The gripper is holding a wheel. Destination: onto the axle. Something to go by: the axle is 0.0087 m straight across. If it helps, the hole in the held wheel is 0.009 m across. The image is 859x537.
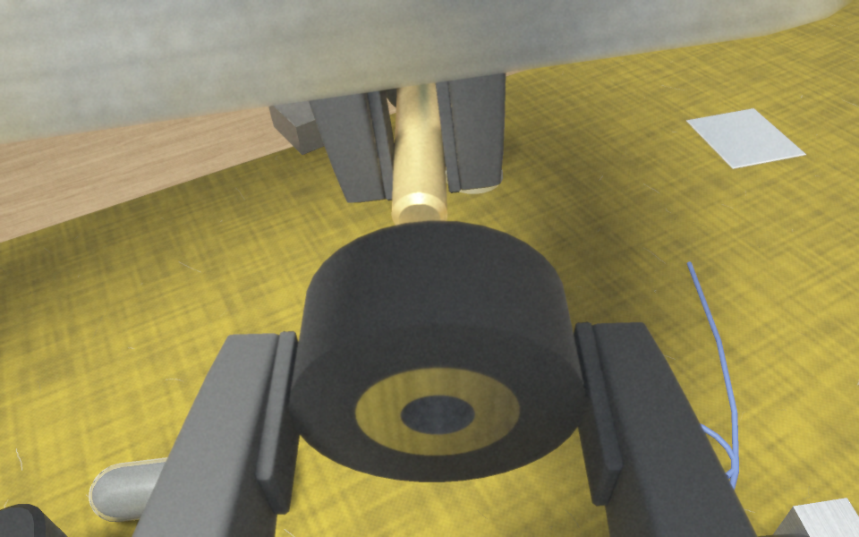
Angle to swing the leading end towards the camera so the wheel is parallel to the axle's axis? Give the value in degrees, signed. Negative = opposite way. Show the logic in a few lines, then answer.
If it were straight, the wheel would be seen about 50° from end-on
It's seen about 50° from end-on
Its tail end leans 50 - 50 = 0°
Final answer: 0
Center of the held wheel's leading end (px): (435, 312)
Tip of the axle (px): (419, 219)
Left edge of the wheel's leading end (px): (306, 313)
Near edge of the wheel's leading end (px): (435, 216)
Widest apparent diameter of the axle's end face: 42 px
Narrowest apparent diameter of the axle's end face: 31 px
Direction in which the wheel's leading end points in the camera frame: [-0.02, -0.72, 0.69]
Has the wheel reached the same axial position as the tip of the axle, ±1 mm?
No
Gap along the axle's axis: 17.7 mm
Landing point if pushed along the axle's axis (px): (433, 224)
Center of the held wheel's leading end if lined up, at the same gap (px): (419, 307)
